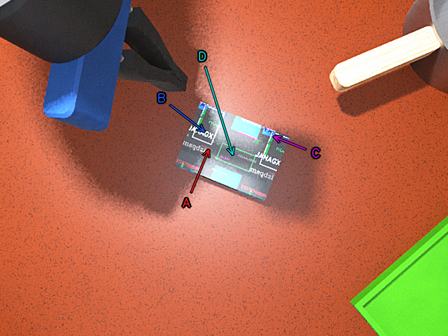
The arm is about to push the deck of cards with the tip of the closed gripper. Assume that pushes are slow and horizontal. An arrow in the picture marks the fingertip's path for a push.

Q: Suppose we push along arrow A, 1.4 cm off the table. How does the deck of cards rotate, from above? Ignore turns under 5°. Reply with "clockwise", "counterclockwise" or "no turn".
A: clockwise
